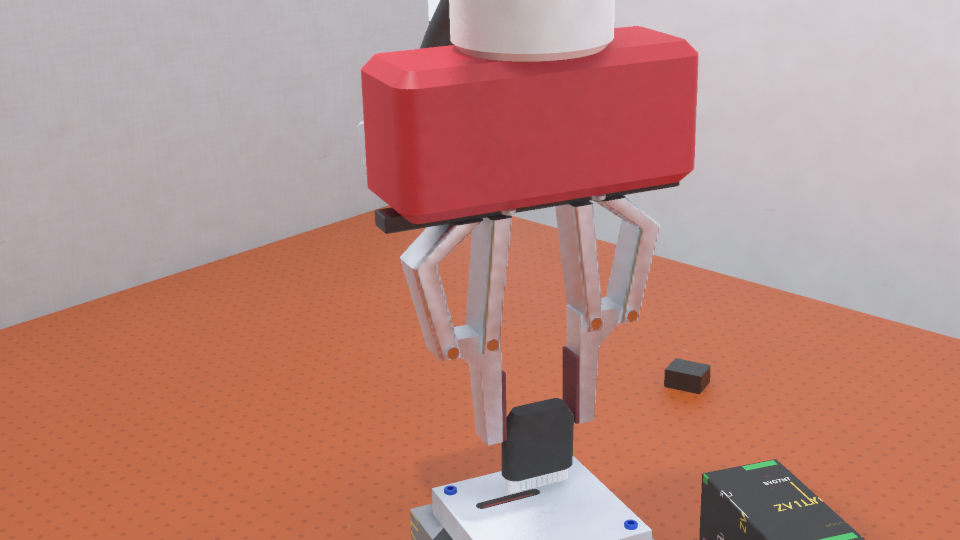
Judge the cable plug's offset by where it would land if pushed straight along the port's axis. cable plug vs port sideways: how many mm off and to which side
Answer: 10.9 mm, right
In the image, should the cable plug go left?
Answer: Yes
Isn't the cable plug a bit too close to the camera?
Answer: No
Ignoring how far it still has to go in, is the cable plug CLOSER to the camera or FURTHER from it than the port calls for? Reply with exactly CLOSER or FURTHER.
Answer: FURTHER
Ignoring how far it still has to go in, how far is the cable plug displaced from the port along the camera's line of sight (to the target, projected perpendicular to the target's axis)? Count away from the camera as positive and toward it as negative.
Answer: +4.8 mm
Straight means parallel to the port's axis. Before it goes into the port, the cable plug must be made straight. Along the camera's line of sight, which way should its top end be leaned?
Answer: Away from the camera
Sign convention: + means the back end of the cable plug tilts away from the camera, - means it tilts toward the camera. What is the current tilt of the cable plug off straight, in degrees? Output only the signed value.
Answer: -3
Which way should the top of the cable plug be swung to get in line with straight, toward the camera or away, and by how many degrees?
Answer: Away from the camera, 3°
